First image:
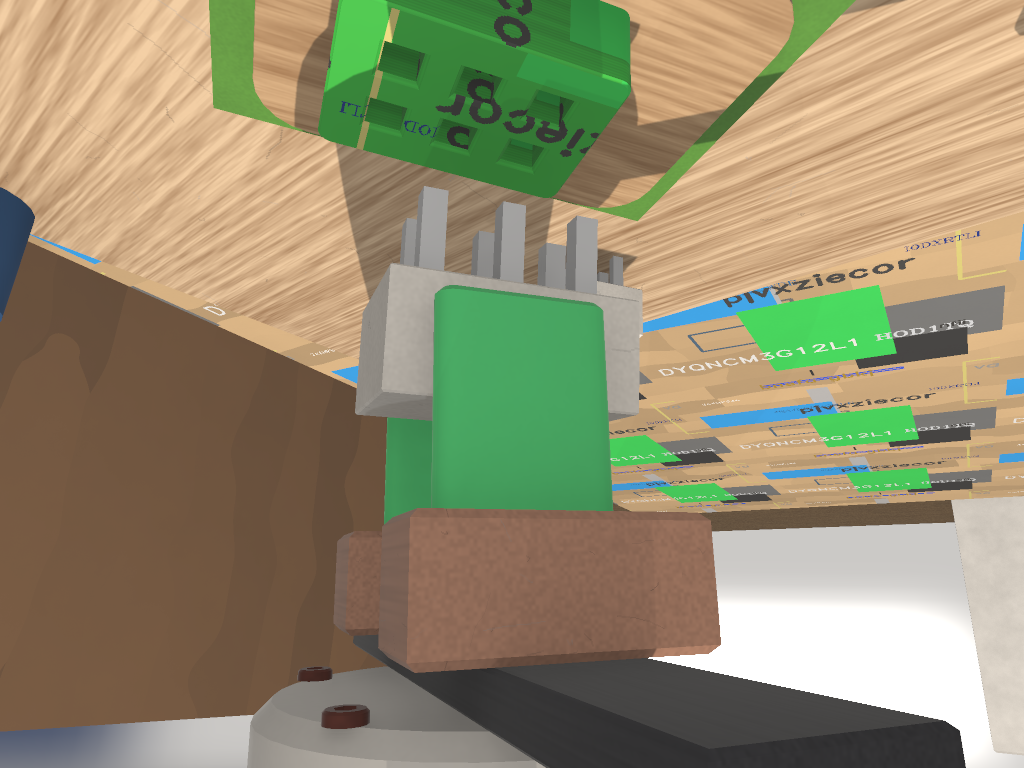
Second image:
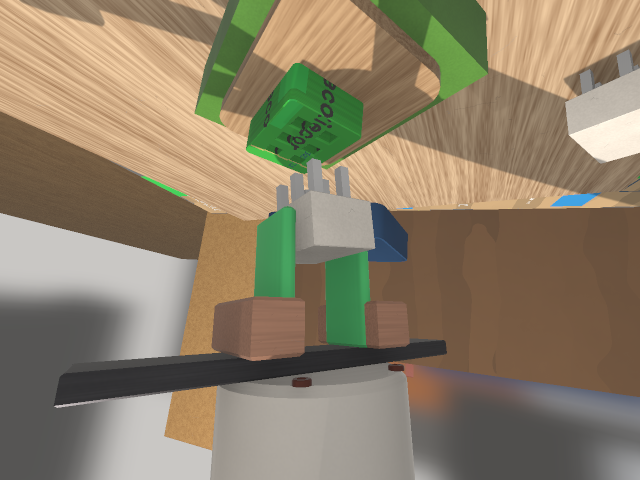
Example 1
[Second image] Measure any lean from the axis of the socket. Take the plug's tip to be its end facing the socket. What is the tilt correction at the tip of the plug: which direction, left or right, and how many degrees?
Right, 10°
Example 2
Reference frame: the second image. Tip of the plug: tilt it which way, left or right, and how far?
10° to the right
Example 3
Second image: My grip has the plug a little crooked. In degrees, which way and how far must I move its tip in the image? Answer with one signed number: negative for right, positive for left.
-10°
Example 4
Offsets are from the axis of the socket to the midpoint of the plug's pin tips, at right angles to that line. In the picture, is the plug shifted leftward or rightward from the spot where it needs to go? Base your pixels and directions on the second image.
It's shifted rightward.
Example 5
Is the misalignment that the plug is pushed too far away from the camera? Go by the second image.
No
